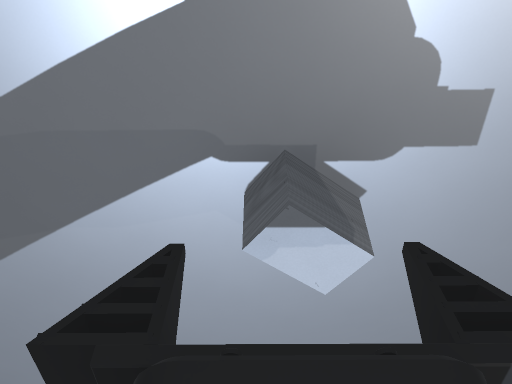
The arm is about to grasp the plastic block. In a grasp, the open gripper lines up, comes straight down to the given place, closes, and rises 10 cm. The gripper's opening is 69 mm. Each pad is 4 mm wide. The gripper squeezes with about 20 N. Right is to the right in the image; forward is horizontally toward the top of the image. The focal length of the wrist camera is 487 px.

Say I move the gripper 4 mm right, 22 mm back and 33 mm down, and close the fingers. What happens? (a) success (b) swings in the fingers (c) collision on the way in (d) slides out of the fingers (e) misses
a
